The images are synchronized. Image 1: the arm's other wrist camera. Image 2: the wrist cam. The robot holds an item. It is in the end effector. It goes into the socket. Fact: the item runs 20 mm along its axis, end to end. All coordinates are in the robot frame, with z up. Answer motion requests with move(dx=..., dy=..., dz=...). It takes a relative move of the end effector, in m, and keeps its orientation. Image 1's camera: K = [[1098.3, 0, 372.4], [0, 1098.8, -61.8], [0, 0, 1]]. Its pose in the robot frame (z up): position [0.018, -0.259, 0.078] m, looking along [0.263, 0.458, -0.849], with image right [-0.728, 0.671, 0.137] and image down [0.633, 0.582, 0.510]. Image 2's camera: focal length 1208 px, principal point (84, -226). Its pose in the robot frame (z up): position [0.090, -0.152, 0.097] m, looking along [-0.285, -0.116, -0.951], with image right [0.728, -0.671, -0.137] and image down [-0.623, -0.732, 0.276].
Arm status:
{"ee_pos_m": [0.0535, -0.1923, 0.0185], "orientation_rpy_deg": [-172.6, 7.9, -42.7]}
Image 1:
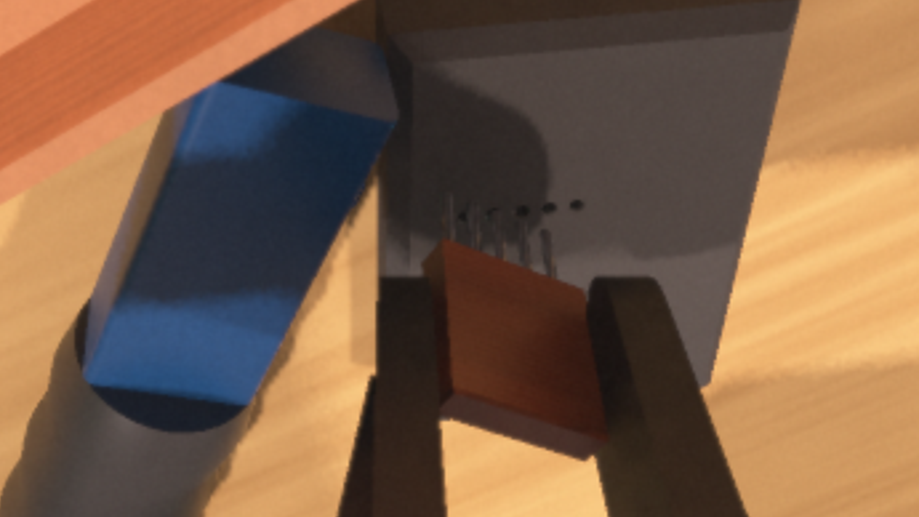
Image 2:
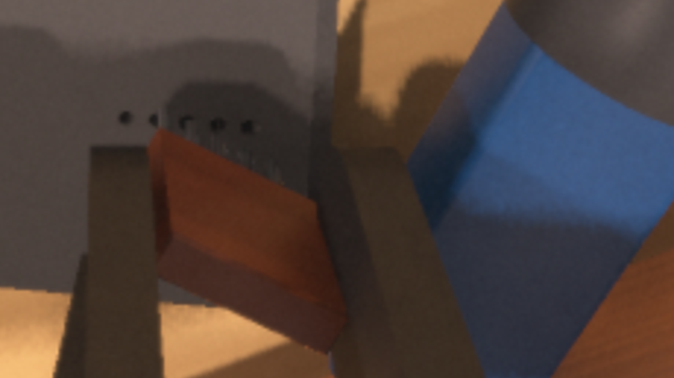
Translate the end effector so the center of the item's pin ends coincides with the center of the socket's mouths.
move(dx=-0.0013, dy=0.0022, dz=-0.0007)
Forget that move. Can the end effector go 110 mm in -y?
move(dx=0.0000, dy=-0.1100, dz=0.0000)
